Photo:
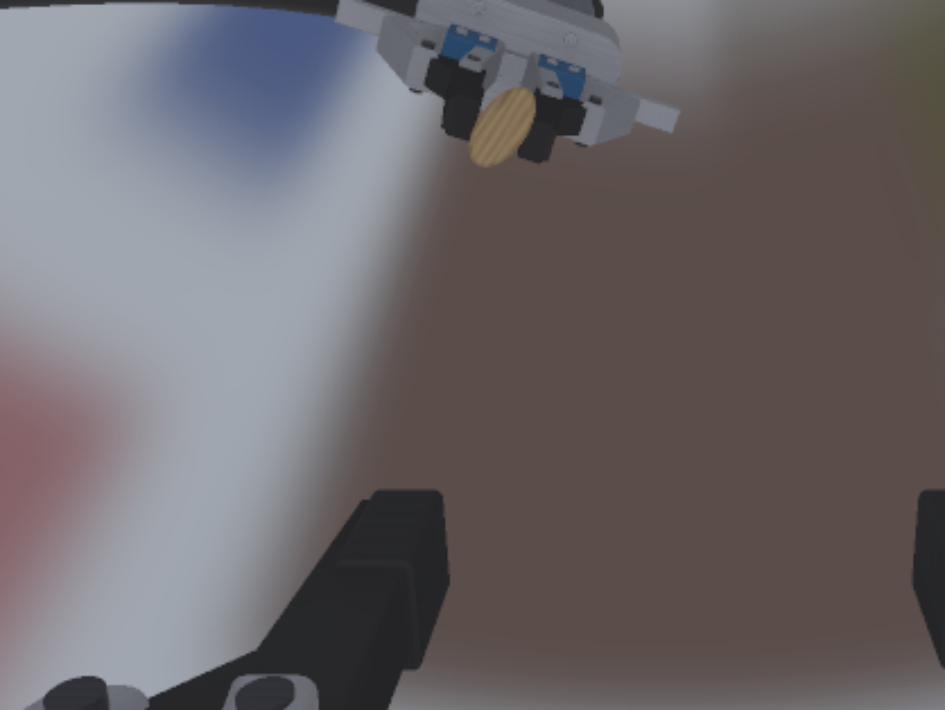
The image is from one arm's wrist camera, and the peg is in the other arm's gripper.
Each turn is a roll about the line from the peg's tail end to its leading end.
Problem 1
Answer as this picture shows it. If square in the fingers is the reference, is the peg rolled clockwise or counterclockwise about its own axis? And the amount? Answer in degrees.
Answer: 19 degrees clockwise
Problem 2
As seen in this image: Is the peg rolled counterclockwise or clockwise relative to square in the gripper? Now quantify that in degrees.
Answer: 19 degrees clockwise
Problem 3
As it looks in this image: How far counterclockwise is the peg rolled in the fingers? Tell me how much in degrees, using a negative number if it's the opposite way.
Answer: -19
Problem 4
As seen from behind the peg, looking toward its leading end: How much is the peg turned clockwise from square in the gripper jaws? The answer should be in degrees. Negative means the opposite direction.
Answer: -19
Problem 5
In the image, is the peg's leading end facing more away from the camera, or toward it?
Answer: toward
